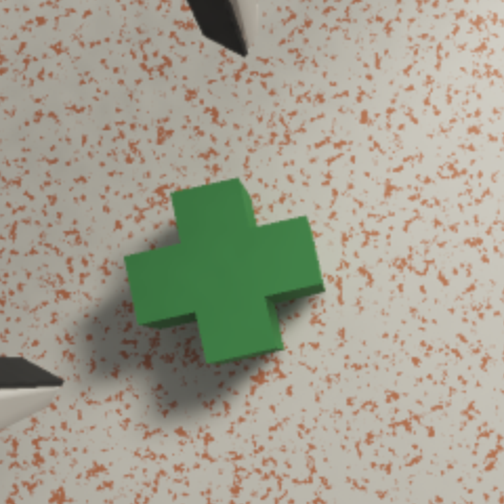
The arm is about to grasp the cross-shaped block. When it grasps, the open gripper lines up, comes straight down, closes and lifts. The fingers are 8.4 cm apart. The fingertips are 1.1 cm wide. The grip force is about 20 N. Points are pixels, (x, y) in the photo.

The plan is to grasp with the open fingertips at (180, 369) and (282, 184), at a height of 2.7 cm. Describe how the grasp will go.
It's held firmly, and lifts cleanly.
